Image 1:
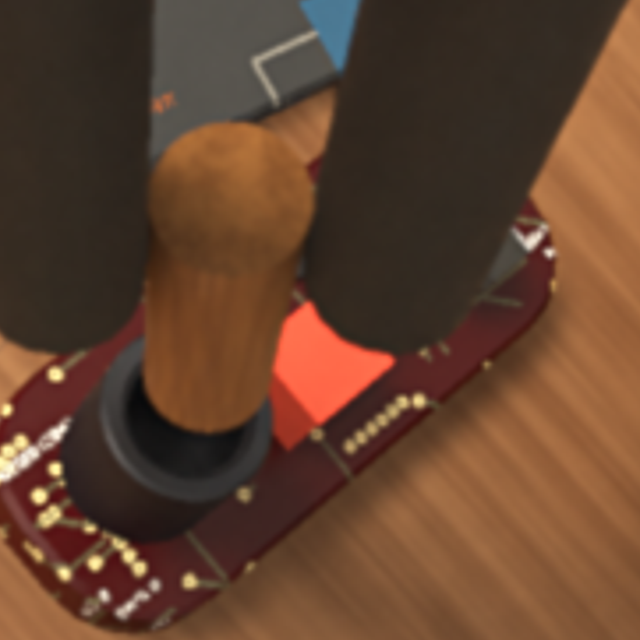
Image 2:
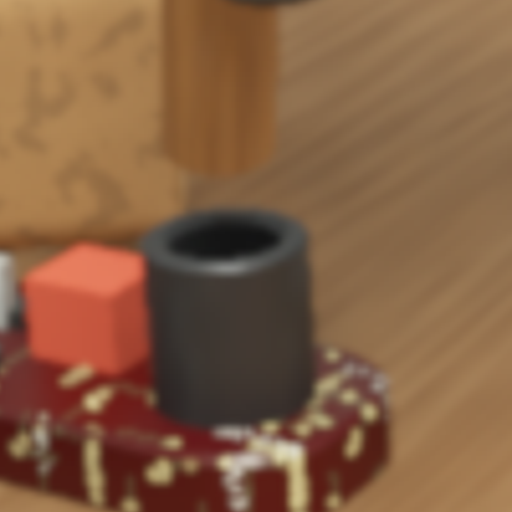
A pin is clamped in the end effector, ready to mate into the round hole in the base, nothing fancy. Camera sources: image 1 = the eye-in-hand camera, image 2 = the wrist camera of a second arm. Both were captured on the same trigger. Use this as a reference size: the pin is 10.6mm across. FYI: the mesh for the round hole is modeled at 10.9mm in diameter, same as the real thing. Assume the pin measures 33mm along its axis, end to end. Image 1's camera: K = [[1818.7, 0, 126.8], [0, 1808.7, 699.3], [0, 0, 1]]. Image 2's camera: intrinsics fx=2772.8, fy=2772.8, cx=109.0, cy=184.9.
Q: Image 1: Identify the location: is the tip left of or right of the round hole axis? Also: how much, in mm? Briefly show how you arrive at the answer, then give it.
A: Tip at [208, 369], round hole at [189, 411]
Gap along the axis ≈ 9.8 mm
Pushed straight in, it lands at [174, 406]
Its miss has a component of 15.8 px left
Scale that way ≈ 10.98 px/mm
Offset = 15.8 / 10.98 = 1.4 mm
Answer: left, 1.4 mm
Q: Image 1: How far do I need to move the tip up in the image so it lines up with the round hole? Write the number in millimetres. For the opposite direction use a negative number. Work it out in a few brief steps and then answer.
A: Tip at [208, 369], round hole at [189, 411]
Gap along the axis ≈ 9.8 mm
Pushed straight in, it lands at [174, 406]
Its miss has a component of 3.6 px up in the image
Scale that way ≈ 10.91 px/mm
Offset = 3.6 / 10.91 = 0.3 mm
Answer: -0.3
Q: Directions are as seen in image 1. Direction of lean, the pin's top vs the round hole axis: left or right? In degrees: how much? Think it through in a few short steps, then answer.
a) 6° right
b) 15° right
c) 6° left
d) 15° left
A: Tip at [208, 369]
30 mm back along its center line: [228, 218]
If it were straight, that would be at [344, 222]
The difference has a component of 112.1 px left
At about 14.3 px/mm, that's 112.1 / 14.3 = 7.8 mm
Its top leans asin(7.8 / 30) = 15° that way, so its tip points right
Answer: d
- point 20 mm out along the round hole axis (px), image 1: [266, 332]
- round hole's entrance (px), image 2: [224, 236]
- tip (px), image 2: [218, 143]
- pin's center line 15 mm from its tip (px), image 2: [220, 4]
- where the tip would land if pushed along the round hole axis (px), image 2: [224, 241]
